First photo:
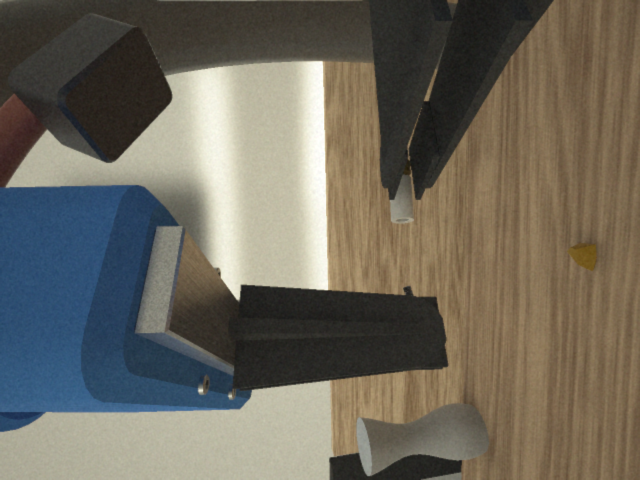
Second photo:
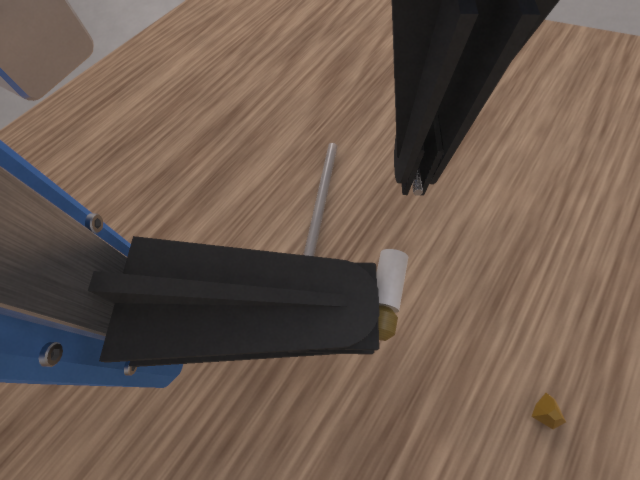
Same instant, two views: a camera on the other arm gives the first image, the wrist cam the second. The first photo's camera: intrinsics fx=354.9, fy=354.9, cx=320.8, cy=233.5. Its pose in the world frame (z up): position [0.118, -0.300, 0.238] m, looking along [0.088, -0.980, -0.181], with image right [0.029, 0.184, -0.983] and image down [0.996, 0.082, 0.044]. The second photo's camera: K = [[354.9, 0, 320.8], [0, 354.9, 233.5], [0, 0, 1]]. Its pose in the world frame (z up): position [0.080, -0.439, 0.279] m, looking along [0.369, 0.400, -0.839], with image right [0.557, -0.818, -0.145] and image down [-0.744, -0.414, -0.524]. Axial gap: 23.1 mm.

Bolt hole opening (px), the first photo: x=402, y=220
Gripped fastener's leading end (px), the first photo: x=406, y=287
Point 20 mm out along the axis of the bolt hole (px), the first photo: x=405, y=276
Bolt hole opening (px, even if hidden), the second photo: x=394, y=255
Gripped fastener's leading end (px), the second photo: x=418, y=192
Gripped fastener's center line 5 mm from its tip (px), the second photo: x=416, y=181
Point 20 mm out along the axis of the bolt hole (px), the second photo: x=405, y=196
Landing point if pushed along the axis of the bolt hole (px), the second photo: x=406, y=259
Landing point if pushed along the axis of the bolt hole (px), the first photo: x=403, y=223
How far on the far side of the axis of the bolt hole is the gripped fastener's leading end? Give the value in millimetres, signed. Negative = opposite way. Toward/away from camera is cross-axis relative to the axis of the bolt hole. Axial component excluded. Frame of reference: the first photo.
3.8
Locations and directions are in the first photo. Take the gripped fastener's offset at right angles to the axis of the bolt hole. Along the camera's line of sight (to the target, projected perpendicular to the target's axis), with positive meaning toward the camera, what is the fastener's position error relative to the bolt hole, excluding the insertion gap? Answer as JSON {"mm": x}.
{"mm": -3.8}
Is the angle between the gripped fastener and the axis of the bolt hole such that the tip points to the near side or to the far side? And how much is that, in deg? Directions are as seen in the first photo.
8° to the far side
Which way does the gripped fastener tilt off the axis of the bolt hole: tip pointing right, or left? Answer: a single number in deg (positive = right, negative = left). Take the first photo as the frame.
-14
